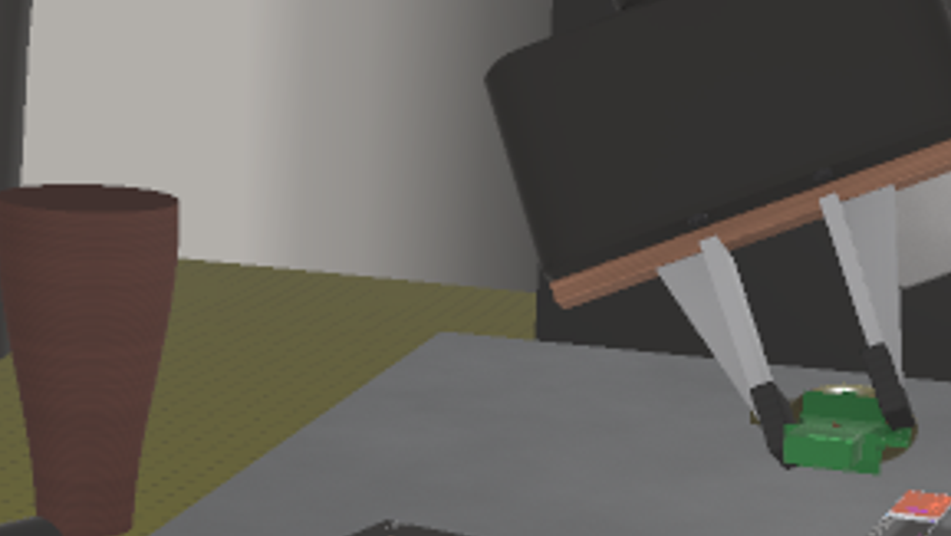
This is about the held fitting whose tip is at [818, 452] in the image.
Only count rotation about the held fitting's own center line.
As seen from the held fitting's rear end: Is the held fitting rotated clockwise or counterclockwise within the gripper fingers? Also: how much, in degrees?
25 deg counterclockwise
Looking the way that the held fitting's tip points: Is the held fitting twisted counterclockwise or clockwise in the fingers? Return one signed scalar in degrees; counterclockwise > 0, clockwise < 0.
25
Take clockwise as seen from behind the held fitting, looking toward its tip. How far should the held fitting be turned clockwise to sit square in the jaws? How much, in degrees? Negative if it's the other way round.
25
